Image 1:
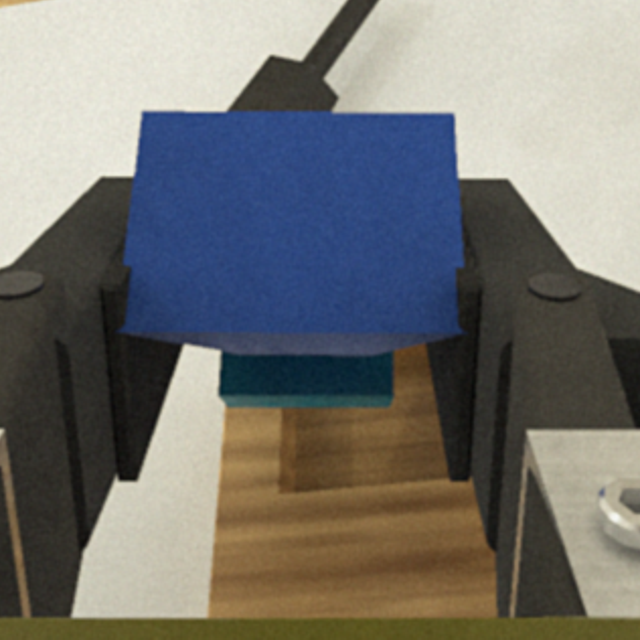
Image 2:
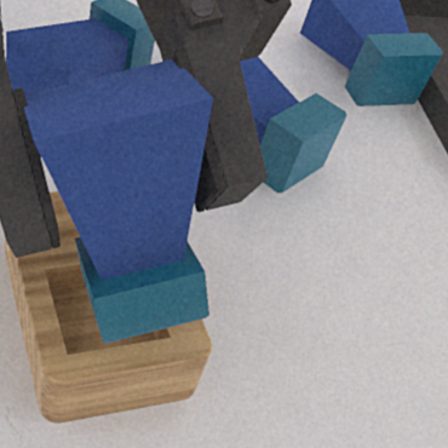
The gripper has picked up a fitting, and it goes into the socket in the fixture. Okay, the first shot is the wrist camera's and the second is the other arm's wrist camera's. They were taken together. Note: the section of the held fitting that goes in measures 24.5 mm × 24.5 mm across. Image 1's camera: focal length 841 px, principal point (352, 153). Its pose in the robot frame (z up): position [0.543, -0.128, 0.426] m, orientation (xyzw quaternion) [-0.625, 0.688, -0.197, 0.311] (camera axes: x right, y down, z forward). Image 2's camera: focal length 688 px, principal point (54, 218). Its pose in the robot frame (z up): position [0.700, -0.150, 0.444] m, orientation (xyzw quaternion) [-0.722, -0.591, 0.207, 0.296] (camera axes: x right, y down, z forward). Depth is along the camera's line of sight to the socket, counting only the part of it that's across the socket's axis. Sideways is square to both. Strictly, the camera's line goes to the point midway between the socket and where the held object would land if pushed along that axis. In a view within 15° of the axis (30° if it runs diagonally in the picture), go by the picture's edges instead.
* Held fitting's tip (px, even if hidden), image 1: (310, 329)
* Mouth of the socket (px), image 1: (360, 404)
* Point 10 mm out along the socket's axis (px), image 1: (349, 375)
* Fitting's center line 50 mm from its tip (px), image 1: (296, 223)
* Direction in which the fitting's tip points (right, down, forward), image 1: [-0.01, 0.41, 0.91]
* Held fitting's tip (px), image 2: (143, 299)
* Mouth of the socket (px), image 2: (105, 302)
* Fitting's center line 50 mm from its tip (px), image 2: (111, 107)
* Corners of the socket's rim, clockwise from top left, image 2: (44, 269), (139, 256), (170, 337), (67, 355)
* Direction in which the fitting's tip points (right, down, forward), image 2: [0.19, 0.83, 0.52]
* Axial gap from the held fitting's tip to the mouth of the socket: 11.1 mm
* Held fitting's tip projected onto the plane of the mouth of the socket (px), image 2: (136, 325)
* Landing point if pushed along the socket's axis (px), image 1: (325, 363)

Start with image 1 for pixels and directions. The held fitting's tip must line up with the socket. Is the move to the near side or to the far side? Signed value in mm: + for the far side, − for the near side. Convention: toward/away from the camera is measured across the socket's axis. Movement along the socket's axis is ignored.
-9.6

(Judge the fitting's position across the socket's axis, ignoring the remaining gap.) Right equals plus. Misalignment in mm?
-2.8 mm

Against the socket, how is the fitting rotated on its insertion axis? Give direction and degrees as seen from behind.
Clockwise 3°

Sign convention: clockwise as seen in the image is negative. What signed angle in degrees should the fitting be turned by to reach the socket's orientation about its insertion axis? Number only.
3

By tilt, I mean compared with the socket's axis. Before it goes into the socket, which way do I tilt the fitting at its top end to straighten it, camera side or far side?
Far side

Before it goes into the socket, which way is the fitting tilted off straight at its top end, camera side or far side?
Camera side

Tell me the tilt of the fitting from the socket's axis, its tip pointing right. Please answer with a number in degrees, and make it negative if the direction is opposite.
-4

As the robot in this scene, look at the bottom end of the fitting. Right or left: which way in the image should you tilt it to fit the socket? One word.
right

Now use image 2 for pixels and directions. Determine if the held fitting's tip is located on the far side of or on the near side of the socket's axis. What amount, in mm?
Near side, 4.7 mm

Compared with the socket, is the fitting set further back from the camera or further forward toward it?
Further forward
